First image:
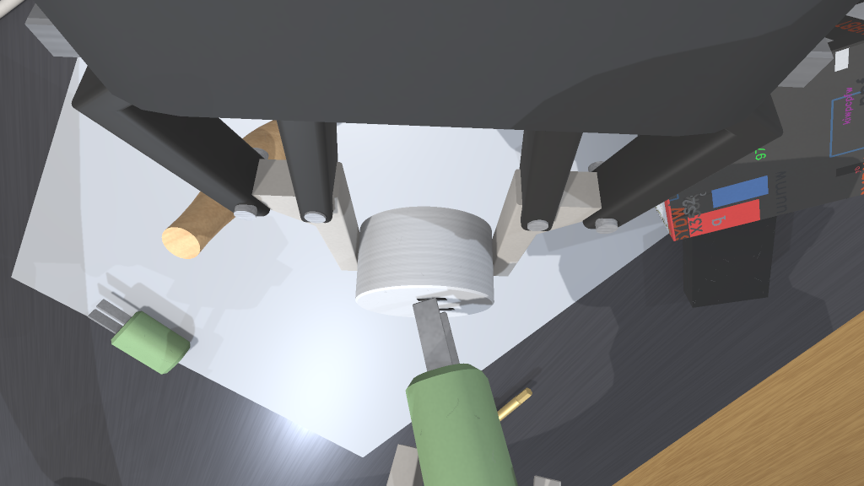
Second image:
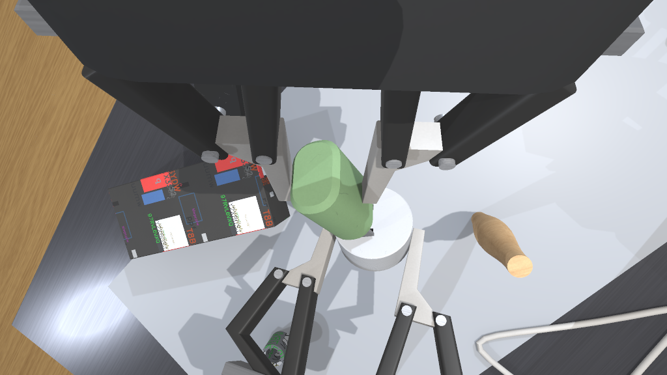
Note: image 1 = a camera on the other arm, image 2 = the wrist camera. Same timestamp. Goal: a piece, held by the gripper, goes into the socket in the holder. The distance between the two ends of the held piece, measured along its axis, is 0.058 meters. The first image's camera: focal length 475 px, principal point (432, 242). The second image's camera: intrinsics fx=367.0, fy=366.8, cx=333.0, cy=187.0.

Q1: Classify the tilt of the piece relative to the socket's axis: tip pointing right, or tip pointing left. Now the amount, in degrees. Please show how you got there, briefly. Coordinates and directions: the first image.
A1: Tip at (430, 308)
30 mm back along its center line: (457, 422)
If it were straight, that would be at (428, 426)
The difference has a component of 28.6 px right
At about 4.07 px/mm, that's 28.6 / 4.07 = 7.0 mm
Its back end leans asin(7.0 / 30) = 13° that way, so its tip points left
Final answer: 13 deg left
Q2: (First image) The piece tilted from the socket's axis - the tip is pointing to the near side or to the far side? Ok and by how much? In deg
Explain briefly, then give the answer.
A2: If it were straight, the piece would be seen about 78° from end-on
It's seen about 70° from end-on
Its back end leans 78 - 70 = 8° to the near side, so its tip points to the far side
Final answer: 8 deg to the far side
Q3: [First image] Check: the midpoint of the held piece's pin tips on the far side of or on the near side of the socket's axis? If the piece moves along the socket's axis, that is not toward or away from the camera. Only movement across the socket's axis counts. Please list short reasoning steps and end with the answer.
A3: The first image: tip at (430, 308), socket at (436, 304)
The second image: tip at (367, 222), socket at (365, 219)
Let g be the gap along the axis, d the offset away from the first image's camera, and s the offset to the right in the first image
s ≈ -1.8 mm
In the first image it looks 1.0 mm out along the axis: 0.98 g + 0.22 d = 1.0
In the second image it looks -1.7 mm out along the axis: 0.4 g + 0.84 d + 0.36 s = -1.7
Solving: g = 1.5 mm, d = -1.9 mm
Final answer: near side
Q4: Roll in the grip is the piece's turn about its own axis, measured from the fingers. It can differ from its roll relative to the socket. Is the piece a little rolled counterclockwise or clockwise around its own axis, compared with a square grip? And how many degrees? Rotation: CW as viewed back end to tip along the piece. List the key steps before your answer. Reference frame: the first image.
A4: Across its tip, its midline runs from (419, 311) to (441, 304)
Square in the fingers, that would run from (419, 311) to (441, 304)
So it's rolled about 0°
Final answer: 0 deg
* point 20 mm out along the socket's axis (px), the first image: (436, 380)
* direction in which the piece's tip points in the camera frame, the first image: [-0.22, -0.86, 0.47]
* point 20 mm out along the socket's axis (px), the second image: (361, 200)
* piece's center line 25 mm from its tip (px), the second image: (347, 204)
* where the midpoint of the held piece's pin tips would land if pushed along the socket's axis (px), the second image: (367, 223)
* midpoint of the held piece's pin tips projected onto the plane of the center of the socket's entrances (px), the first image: (430, 303)
